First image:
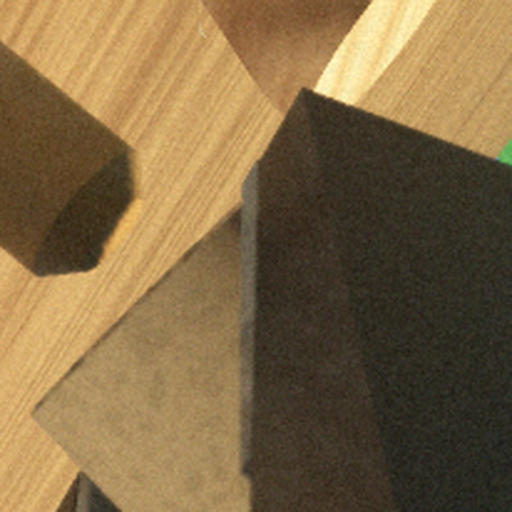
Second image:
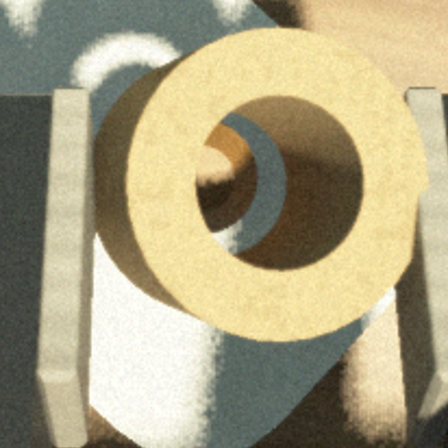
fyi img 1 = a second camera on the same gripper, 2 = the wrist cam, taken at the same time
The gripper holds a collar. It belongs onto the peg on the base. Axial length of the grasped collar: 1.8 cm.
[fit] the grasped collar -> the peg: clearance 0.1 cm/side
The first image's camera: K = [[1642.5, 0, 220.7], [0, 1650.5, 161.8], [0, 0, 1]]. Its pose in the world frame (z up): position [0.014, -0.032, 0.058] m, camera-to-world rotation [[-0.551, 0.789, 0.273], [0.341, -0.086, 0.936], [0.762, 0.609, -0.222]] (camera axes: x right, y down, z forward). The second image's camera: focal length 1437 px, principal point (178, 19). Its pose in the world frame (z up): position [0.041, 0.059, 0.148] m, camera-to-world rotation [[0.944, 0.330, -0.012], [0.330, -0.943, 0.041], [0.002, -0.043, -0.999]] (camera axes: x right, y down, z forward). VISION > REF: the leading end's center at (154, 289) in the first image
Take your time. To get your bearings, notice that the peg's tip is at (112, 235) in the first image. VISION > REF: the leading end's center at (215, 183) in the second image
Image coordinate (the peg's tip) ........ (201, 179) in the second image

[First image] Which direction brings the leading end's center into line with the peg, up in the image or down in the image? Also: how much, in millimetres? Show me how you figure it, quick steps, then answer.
Leading end at (154, 289), peg at (112, 235)
Gap along the axis ≈ 3.7 mm
Pushed straight on, it lands at (105, 248)
Its miss has a component of 14.4 px down in the image
Scale that way ≈ 17.77 px/mm
Offset = 14.4 / 17.77 = 0.8 mm
Final answer: up, 0.8 mm
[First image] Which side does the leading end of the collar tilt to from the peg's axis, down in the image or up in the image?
up
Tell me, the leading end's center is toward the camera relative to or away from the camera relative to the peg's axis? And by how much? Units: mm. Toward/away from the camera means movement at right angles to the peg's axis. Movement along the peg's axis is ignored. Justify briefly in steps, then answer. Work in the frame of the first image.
Leading end at (154, 289), peg at (112, 235)
Gap along the axis ≈ 3.7 mm
Pushed straight on, it lands at (105, 248)
Its miss has a component of 2.7 px away from the camera
Scale that way ≈ 4.3 px/mm
Offset = 2.7 / 4.3 = 0.6 mm
Final answer: away, 0.6 mm
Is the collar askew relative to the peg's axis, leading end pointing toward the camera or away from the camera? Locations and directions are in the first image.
toward
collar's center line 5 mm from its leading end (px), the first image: (217, 353)
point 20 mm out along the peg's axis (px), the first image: (390, 466)
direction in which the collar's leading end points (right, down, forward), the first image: [-0.70, -0.71, 0.05]
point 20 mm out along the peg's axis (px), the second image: (206, 200)
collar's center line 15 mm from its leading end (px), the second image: (266, 182)
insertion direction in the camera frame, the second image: [0.00, 0.04, 1.00]
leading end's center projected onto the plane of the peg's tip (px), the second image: (214, 179)
